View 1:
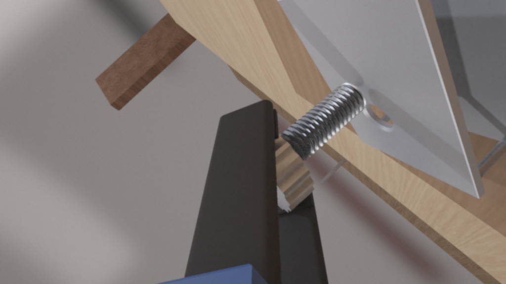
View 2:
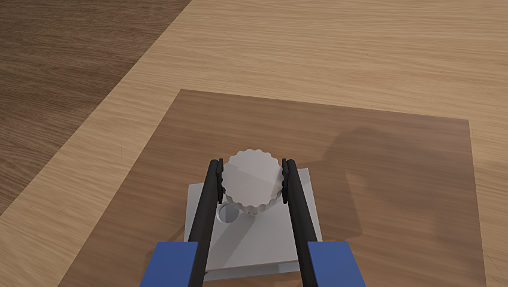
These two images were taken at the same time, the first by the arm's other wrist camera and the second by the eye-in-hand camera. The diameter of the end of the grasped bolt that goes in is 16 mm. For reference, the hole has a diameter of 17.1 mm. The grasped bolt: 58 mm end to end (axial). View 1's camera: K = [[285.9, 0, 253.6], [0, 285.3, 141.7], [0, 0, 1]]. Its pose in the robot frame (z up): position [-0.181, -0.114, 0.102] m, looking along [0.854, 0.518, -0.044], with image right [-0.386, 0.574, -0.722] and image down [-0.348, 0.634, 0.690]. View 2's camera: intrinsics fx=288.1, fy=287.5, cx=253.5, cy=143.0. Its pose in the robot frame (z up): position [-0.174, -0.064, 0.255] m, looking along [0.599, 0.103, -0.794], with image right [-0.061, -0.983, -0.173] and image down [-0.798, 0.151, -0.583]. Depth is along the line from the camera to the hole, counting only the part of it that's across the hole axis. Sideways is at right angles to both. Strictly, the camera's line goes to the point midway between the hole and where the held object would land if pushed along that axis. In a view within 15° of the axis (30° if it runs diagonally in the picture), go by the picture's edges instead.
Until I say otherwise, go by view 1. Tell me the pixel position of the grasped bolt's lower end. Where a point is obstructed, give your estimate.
(353, 96)
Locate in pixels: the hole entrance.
(377, 117)
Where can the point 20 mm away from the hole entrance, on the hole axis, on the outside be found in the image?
(349, 144)
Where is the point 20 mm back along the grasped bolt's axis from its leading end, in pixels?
(322, 121)
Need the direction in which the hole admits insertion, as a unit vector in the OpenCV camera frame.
[0.72, -0.69, 0.04]
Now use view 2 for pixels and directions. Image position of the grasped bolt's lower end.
(252, 206)
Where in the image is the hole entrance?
(228, 212)
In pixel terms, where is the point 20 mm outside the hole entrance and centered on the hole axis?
(221, 201)
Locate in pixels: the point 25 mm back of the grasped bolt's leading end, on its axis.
(252, 195)
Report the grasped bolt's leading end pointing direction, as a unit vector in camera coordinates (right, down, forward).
[0.00, 0.50, 0.87]
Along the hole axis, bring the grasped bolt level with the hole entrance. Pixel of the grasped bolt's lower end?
(253, 209)
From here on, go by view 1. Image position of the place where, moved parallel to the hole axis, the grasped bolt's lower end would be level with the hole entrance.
(362, 87)
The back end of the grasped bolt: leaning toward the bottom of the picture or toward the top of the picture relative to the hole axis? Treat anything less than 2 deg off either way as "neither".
Up
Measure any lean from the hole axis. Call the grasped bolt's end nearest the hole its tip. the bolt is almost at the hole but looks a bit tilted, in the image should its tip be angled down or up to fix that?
its tip should be angled up.
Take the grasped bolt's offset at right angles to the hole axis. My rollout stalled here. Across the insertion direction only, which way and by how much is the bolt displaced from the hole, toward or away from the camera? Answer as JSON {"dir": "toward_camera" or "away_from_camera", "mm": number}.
{"dir": "toward_camera", "mm": 14.3}
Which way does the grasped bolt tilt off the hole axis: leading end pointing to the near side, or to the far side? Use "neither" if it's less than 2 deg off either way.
Far side
